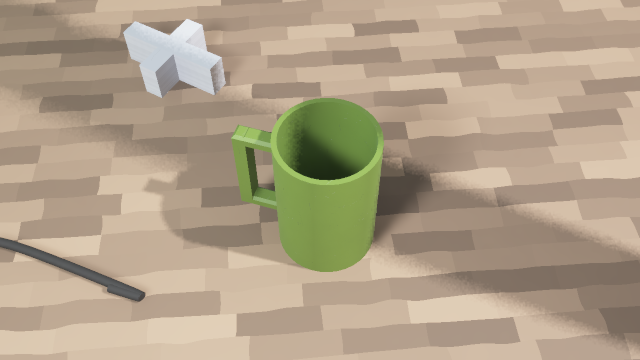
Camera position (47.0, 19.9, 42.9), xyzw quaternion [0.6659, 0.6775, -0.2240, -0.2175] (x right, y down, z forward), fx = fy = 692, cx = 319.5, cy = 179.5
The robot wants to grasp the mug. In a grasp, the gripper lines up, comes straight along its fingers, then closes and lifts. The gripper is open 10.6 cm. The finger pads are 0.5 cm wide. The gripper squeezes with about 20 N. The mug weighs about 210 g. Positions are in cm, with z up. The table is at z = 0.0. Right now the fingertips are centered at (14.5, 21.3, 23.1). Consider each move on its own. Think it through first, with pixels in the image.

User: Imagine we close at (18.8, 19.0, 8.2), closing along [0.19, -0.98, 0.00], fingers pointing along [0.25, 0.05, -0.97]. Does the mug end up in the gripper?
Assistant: Open fingertips: (234, 157) and (396, 135)
Their height above the table: 8.2 cm
Way in: clear.
The fingers overlap it by 2.3 cm from their tips.
Width at the pads: 7.4 cm
Once gripped, the pads press on it about 10° from head-on.
Weight: about 210 g
Center of mass: (317, 191)
The pads can hold that.
Answer: Yes.

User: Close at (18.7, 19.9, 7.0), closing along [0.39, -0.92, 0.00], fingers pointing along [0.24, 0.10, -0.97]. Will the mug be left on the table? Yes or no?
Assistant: Open fingertips: (253, 181) and (401, 133)
Their height above the table: 7.0 cm
Way in: clear.
The fingers overlap it by 3.5 cm from their tips.
Width at the pads: 6.5 cm
Once gripped, the pads press on it about 5° from head-on.
Weight: about 210 g
Center of mass: (317, 191)
The pads can hold that.
Answer: No

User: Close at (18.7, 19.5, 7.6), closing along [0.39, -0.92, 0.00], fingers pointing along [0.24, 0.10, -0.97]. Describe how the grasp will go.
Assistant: Open fingertips: (246, 176) and (397, 128)
Their height above the table: 7.6 cm
Way in: clear.
The fingers overlap it by 2.9 cm from their tips.
Width at the pads: 6.4 cm
Once gripped, the pads press on it about 5° from head-on.
Weight: about 210 g
Center of mass: (317, 191)
The pads can hold that.
Answer: It's held firmly, and lifts cleanly.
